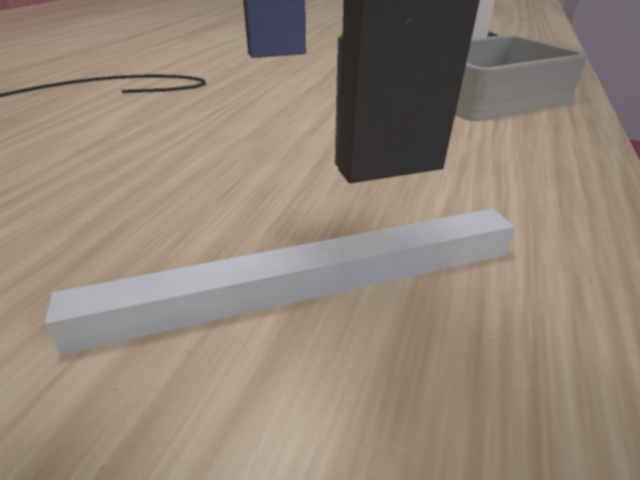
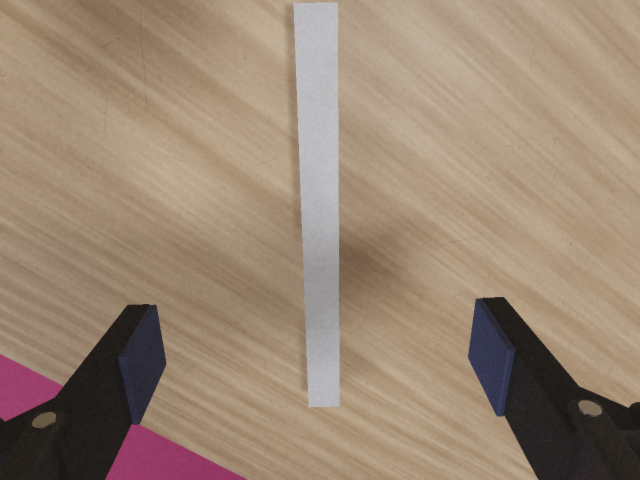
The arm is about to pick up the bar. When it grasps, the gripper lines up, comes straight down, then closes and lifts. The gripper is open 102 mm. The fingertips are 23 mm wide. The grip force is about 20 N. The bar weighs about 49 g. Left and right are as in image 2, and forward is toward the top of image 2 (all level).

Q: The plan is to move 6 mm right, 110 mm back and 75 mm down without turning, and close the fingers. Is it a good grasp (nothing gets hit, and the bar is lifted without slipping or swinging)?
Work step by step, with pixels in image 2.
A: Open fingertips: (237, 421) and (416, 417)
Their height above the table: 10 mm
Way in: clear.
Between the pads: nothing. They close 4 mm to the side of it.
Answer: No.

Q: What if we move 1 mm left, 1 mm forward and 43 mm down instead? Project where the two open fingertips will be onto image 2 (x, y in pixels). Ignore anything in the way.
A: (190, 271) and (437, 267)

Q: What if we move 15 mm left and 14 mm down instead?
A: (130, 312) and (416, 306)

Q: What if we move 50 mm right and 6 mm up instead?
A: (315, 343) and (632, 336)

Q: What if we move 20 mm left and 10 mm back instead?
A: (107, 360) and (409, 354)
